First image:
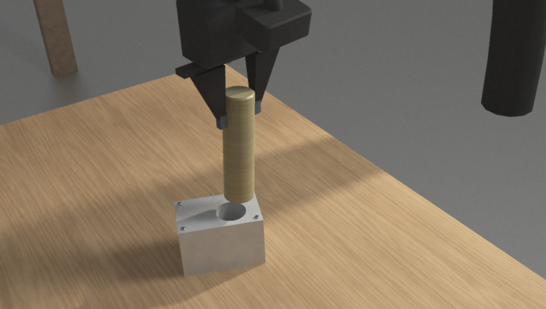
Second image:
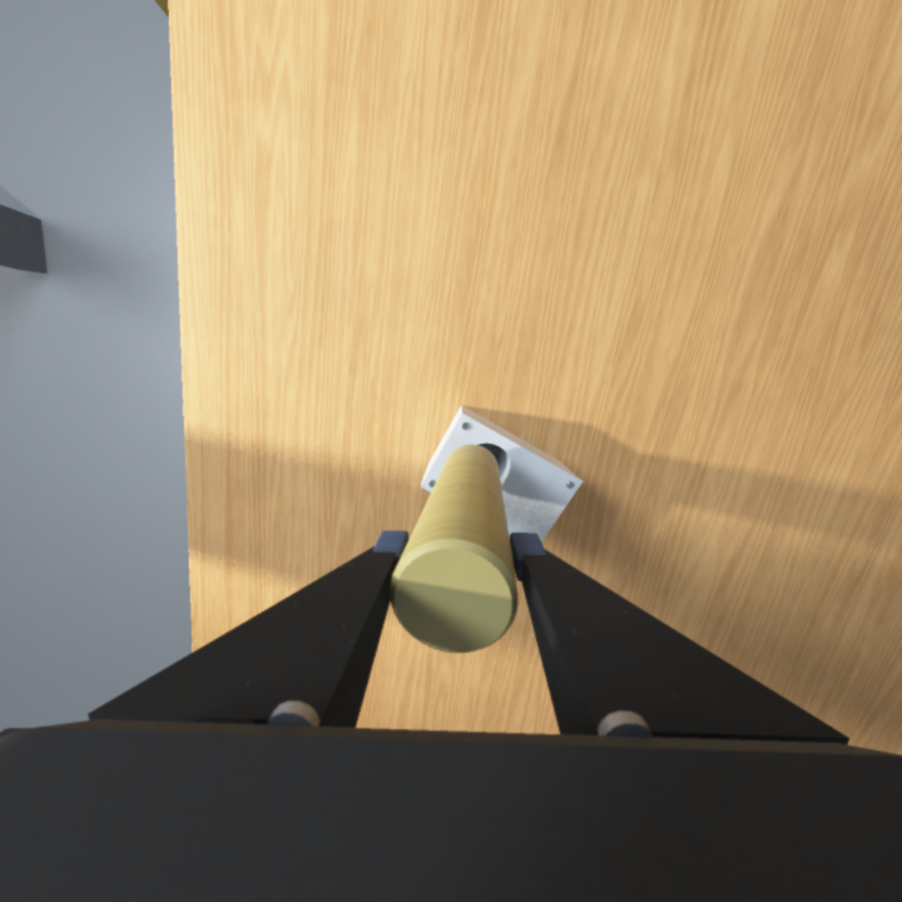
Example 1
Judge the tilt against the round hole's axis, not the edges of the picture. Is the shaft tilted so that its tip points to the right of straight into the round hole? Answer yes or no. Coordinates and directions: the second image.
yes
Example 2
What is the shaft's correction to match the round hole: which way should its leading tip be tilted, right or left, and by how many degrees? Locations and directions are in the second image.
Left, 4 degrees
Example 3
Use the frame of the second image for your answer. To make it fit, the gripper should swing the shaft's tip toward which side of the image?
Left
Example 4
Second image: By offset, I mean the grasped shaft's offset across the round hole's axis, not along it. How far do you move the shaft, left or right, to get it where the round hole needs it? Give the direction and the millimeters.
9 mm right
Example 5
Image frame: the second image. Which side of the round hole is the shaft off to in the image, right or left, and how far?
Left, 9 mm
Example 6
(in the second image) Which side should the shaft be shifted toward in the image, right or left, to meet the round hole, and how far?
Right, 9 mm
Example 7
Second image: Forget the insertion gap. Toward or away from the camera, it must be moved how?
Away from the camera
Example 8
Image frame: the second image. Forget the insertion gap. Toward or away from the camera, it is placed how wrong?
Too much toward the camera
